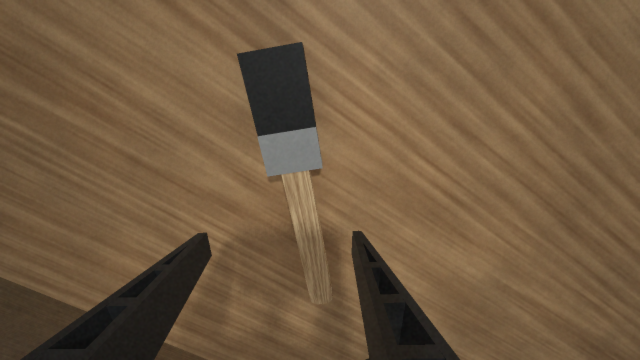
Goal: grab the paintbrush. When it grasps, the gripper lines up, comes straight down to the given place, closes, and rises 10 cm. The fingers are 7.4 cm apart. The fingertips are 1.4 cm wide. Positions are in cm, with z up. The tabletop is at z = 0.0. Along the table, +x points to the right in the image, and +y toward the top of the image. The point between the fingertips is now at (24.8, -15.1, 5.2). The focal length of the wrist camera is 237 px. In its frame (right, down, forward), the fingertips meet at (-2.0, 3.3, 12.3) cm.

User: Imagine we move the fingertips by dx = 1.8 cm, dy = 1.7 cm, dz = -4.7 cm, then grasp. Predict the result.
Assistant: It's held firmly, and lifts cleanly.
